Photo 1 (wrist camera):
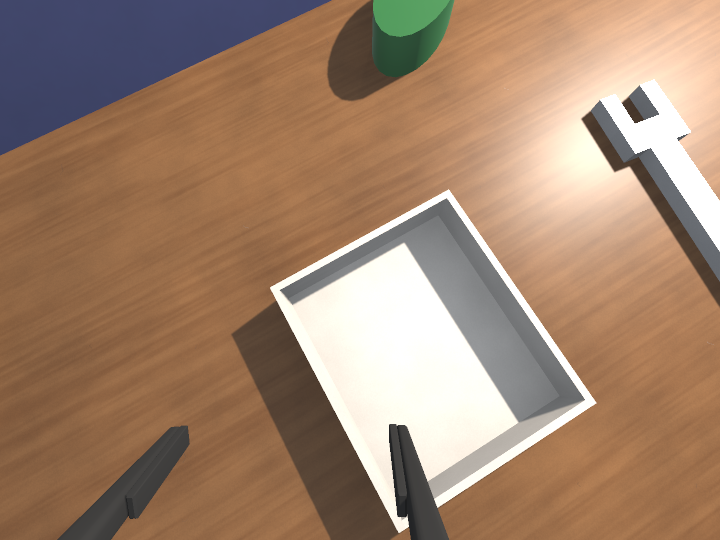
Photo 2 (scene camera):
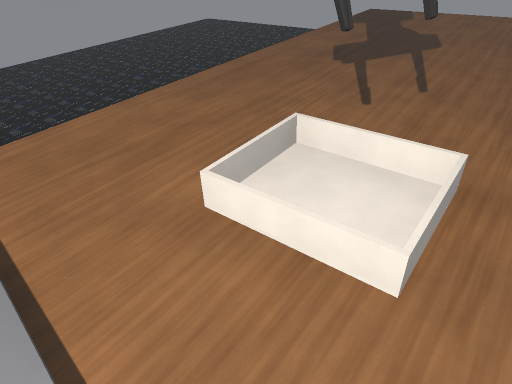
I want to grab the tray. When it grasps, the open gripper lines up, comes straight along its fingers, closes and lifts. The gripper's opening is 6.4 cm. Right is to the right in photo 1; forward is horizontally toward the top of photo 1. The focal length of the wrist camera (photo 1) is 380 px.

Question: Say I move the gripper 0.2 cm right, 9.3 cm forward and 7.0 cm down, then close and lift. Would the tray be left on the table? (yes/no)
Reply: yes
